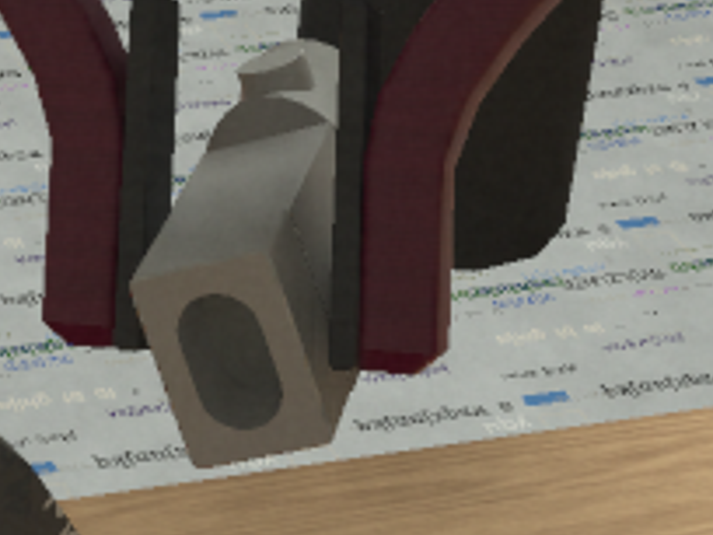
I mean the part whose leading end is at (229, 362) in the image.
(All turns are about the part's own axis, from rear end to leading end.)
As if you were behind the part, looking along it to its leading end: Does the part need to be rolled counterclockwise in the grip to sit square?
yes
